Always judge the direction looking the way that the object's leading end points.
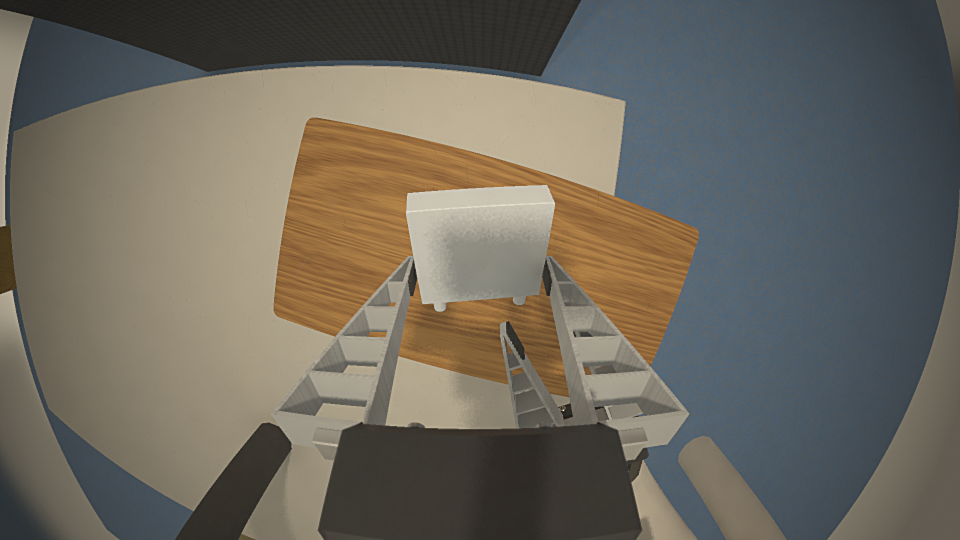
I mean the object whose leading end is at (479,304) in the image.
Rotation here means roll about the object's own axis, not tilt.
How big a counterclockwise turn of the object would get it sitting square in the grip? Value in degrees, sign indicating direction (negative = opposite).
-6

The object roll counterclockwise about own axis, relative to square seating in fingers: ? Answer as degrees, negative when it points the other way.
6
